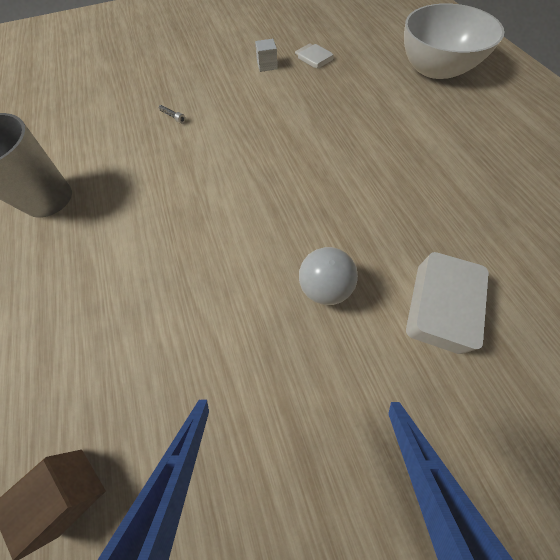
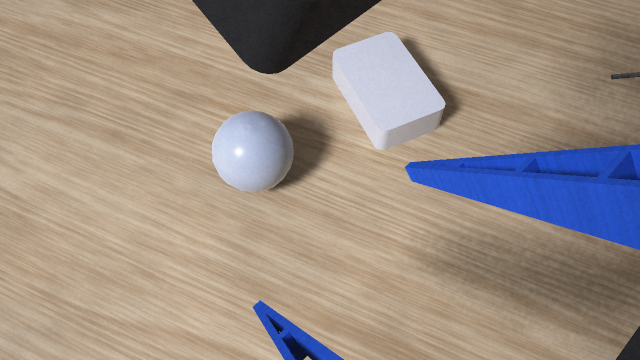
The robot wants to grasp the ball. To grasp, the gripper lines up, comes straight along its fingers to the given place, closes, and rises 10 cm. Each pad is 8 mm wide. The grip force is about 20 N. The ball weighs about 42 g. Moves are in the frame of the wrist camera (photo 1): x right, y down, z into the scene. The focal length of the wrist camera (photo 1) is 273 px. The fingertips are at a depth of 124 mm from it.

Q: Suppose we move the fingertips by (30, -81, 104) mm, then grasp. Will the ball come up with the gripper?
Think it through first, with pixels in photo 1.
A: Open fingertips: (276, 252) and (375, 251)
Their height above the table: 48 mm
Way in: clear.
The fingers overlap it by 10 mm from their tips.
They meet a corner or a slope.
That's too steep for friction to hold.
Answer: No.

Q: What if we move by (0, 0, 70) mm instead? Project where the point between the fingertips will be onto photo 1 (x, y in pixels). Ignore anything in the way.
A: (291, 360)

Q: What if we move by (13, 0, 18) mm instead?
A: (320, 390)

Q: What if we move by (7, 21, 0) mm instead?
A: (313, 453)

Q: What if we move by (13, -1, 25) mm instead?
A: (318, 383)
